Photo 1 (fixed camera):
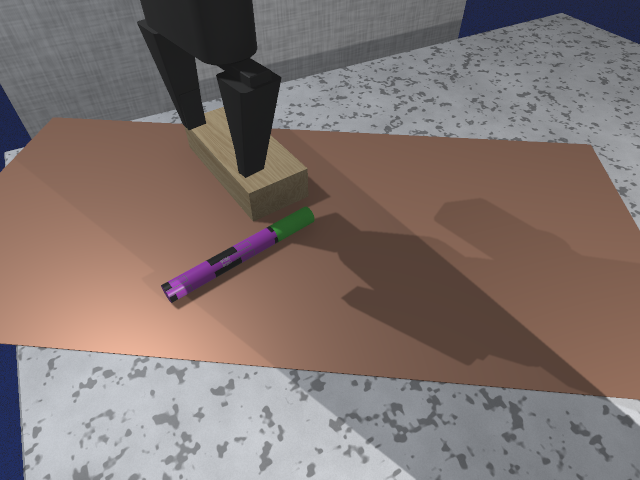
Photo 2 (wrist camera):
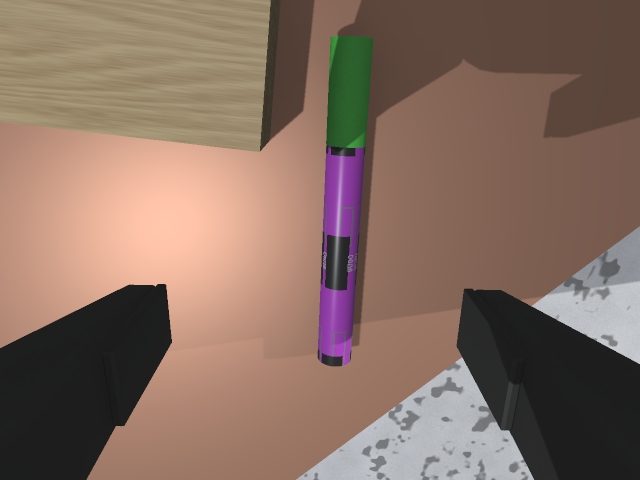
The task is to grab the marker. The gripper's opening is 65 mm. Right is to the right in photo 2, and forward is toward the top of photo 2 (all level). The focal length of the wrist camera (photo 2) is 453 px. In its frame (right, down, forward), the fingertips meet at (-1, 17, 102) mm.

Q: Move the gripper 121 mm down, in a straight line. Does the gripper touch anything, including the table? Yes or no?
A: Yes
